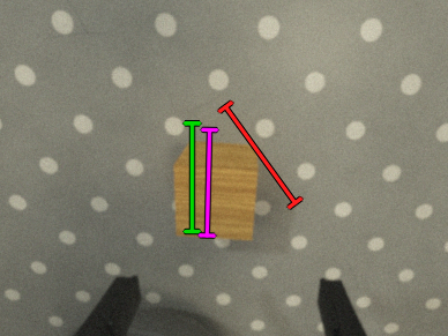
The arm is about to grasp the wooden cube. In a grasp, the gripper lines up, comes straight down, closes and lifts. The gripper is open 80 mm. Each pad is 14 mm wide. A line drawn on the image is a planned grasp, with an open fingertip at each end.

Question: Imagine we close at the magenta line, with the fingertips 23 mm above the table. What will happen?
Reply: It's held firmly, and lifts cleanly.
